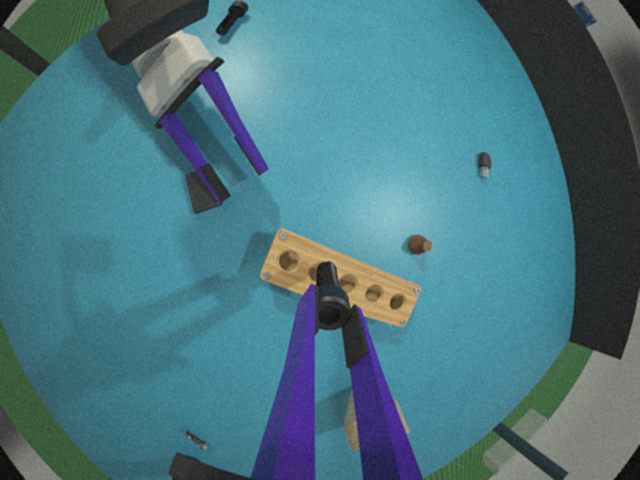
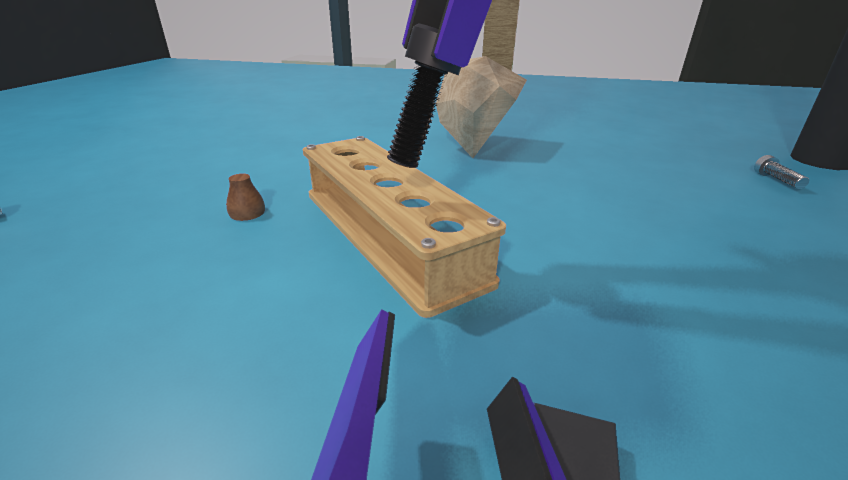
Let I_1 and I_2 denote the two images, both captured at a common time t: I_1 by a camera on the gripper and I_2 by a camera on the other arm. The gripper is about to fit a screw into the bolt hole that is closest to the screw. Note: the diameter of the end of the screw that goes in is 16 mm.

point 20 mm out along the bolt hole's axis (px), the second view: (414, 161)
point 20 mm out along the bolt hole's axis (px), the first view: (323, 278)
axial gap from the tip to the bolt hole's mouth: 21.3 mm
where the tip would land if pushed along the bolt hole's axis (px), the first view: (321, 265)
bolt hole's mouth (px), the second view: (414, 198)
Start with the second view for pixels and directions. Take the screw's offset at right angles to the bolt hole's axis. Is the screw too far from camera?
No
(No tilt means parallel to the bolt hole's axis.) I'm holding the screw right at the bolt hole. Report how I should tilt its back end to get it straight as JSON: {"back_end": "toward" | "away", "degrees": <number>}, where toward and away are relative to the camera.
{"back_end": "toward", "degrees": 8}
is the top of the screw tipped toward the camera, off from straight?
no
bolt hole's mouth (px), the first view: (319, 273)
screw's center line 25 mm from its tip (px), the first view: (327, 286)
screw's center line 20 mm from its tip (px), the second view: (414, 121)
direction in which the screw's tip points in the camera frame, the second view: [-0.31, 0.88, 0.37]
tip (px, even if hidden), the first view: (326, 269)
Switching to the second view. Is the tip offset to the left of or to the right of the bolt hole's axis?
left
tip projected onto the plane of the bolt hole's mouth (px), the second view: (402, 202)
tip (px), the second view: (402, 162)
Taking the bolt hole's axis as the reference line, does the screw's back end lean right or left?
right
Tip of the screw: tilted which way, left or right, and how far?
18° to the left
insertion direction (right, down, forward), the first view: [-0.18, -0.04, 0.98]
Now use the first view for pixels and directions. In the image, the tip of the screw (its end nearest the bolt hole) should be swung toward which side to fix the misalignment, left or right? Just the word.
left
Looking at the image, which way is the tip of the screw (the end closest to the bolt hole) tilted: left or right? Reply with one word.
right
